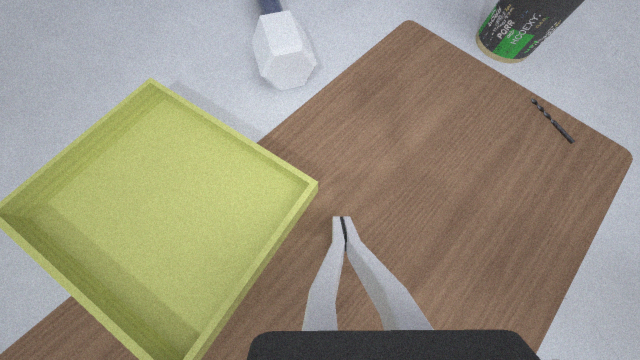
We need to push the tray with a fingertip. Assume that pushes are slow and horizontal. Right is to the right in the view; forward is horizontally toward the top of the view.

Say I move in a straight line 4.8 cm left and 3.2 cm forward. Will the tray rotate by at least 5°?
Yes

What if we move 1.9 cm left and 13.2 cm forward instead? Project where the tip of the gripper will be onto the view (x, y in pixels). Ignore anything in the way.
(313, 69)

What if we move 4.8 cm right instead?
(414, 225)
